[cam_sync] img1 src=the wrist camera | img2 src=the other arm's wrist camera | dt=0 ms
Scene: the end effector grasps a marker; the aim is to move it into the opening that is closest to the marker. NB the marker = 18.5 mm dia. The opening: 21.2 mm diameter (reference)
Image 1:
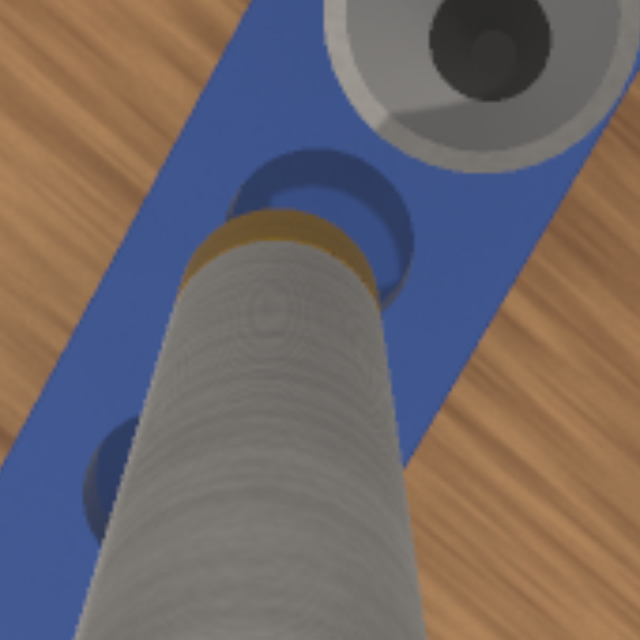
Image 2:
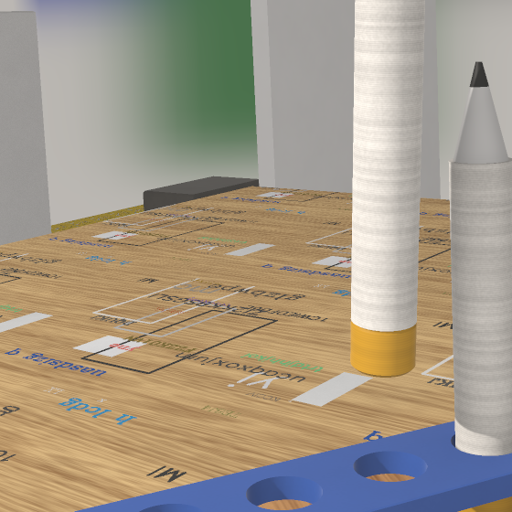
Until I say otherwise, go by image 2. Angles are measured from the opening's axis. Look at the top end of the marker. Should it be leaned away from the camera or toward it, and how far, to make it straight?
Away from the camera, 4.5 degrees
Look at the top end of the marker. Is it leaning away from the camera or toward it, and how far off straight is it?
Toward the camera, 4.5 degrees
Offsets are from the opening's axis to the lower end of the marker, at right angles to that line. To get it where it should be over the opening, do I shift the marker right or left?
right
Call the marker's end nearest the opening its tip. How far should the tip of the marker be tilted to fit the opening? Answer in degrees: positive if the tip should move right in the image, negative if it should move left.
+2.8°
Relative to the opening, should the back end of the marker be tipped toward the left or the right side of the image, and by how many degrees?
Toward the left side, 2.8 degrees
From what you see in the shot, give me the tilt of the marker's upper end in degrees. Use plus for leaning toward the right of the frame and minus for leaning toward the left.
2.8°
